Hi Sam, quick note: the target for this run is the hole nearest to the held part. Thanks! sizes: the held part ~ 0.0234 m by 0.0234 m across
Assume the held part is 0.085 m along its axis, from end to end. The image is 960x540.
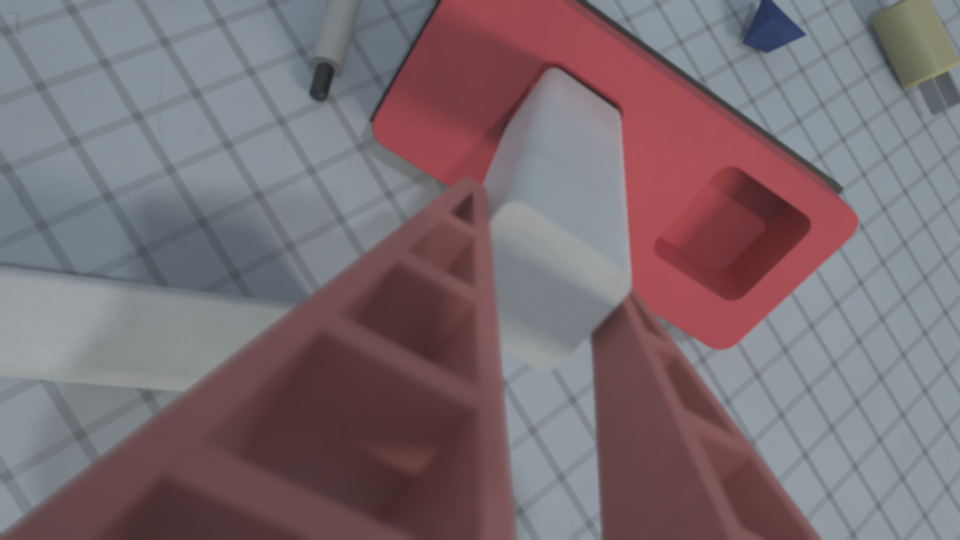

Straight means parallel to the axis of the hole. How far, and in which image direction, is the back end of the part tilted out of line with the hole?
5° to the left
